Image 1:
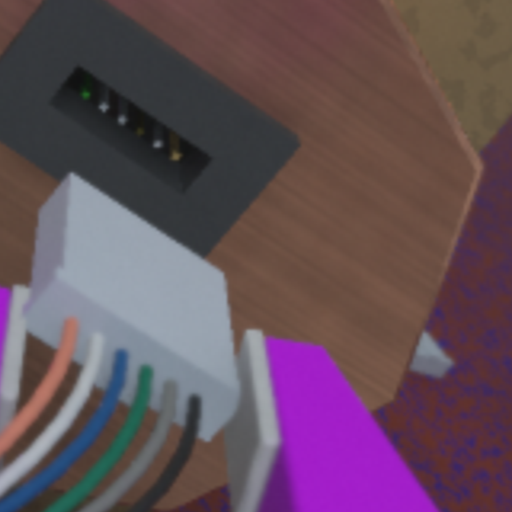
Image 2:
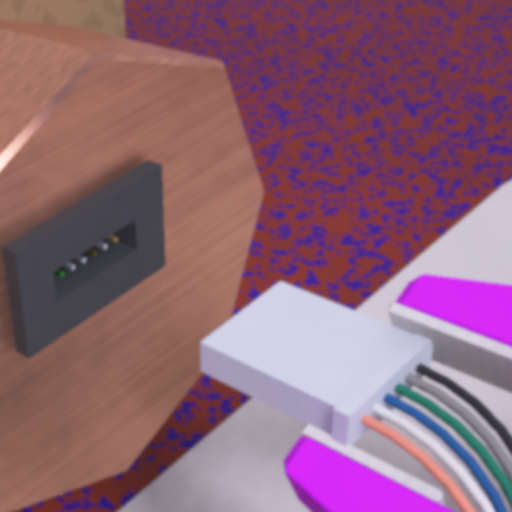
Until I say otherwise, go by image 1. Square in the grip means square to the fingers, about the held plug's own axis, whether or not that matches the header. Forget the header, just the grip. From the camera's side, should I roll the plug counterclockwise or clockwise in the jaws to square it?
counterclockwise
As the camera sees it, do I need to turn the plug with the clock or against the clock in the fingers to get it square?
against
